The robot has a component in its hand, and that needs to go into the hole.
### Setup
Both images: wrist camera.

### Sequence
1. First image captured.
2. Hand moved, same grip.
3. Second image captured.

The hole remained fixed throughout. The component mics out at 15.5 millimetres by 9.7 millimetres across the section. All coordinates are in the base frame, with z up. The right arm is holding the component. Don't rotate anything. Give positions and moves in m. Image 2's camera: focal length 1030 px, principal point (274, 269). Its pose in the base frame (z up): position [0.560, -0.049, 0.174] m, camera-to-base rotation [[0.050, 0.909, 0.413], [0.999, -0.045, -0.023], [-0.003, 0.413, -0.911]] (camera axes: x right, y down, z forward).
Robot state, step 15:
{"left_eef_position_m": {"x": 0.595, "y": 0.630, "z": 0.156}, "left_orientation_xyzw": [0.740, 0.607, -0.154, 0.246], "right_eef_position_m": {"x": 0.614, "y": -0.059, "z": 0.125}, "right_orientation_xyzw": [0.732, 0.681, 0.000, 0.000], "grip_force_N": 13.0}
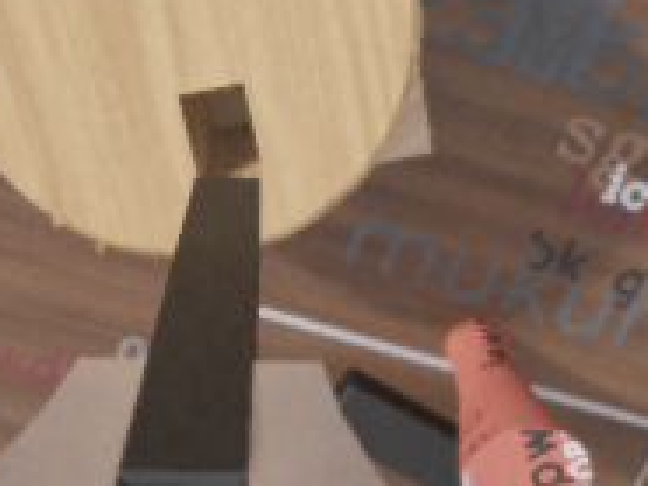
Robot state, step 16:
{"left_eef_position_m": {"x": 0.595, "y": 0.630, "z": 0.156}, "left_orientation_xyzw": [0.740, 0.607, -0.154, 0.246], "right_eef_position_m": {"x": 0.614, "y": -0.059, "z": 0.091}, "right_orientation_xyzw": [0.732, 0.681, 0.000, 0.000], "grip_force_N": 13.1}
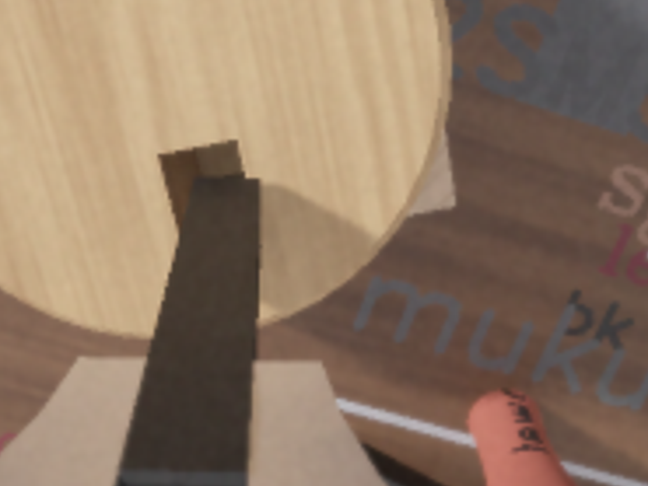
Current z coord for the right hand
0.091 m
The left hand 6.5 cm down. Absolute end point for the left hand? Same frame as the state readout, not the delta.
{"x": 0.595, "y": 0.630, "z": 0.091}
